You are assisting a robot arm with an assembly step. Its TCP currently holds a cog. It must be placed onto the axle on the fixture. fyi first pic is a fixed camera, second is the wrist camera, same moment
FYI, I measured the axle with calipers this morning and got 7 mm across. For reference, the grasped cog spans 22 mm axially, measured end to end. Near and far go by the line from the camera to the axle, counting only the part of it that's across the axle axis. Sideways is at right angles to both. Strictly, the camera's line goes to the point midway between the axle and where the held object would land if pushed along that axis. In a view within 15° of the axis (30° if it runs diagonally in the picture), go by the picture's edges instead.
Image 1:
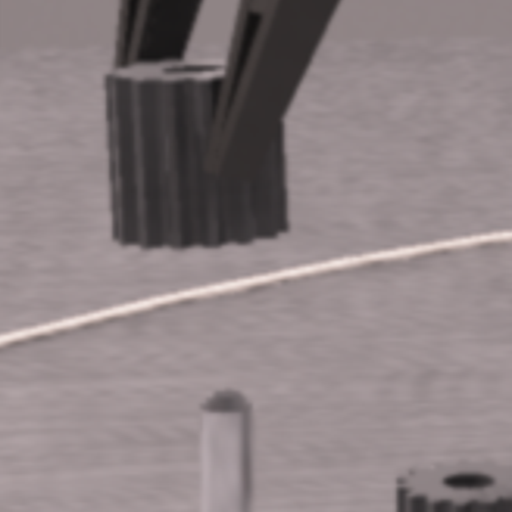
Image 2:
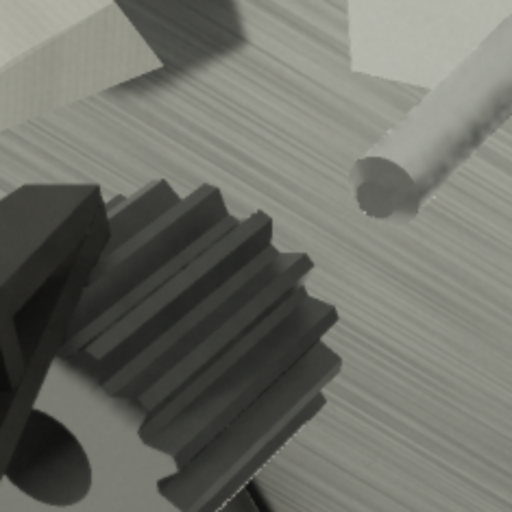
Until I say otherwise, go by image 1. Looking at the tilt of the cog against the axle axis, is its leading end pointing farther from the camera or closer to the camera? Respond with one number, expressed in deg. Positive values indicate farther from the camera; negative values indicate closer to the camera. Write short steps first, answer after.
If it were straight, the cog would be seen about 77° from end-on
It's seen about 80° from end-on
Its rear end leans 80 - 77 = 3° farther from the camera, so its leading end points closer to the camera
Answer: -3
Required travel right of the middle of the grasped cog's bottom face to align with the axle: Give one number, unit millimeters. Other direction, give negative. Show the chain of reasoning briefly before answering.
Leading end at [201, 233], axle at [226, 393]
Gap along the axis ≈ 21.5 mm
Pushed straight on, it lands at [204, 394]
Its miss has a component of 22.8 px left
Scale that way ≈ 7.7 px/mm
Offset = 22.8 / 7.7 = 3.0 mm
Answer: 3.0
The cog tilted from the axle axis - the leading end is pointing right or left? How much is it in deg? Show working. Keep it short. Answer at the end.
Leading end at [201, 233]
20 mm back along its center line: [194, 82]
If it were straight, that would be at [199, 83]
The difference has a component of 5.4 px left
At about 7.8 px/mm, that's 5.4 / 7.8 = 0.7 mm
Its rear end leans asin(0.7 / 20) = 2° that way, so its leading end points right
Answer: Right, 2 degrees
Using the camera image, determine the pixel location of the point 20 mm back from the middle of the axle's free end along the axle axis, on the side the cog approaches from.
[225, 245]
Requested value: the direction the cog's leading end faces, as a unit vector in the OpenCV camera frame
[0.04, 1.00, 0.07]
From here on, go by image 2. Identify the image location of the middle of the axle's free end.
[375, 200]
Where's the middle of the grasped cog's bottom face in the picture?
[213, 310]
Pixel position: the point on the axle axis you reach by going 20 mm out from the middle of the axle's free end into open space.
[254, 321]
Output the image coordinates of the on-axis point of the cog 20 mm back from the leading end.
[55, 443]
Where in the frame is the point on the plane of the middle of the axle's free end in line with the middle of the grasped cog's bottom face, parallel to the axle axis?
[347, 180]
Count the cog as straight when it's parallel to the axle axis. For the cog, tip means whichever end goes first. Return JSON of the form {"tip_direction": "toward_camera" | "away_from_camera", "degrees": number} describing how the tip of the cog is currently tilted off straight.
{"tip_direction": "away_from_camera", "degrees": 2}
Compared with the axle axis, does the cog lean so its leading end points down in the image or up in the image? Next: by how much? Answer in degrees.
Down, 3 degrees
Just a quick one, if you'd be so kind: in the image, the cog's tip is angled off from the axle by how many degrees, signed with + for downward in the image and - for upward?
+3°
